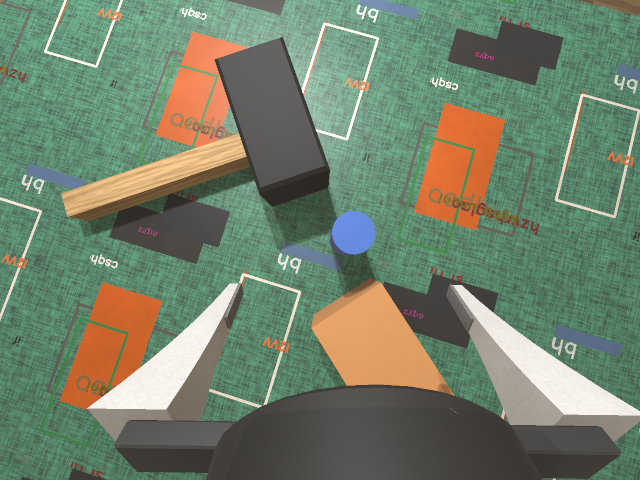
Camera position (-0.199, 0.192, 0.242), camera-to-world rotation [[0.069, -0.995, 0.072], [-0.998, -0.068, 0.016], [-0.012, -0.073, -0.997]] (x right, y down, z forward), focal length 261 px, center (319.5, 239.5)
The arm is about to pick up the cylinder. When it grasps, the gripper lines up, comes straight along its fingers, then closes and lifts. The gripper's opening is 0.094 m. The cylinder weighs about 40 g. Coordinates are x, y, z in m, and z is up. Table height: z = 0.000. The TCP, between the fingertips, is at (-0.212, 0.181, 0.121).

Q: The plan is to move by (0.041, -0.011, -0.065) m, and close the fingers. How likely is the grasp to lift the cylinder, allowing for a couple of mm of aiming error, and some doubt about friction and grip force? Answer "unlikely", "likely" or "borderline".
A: likely
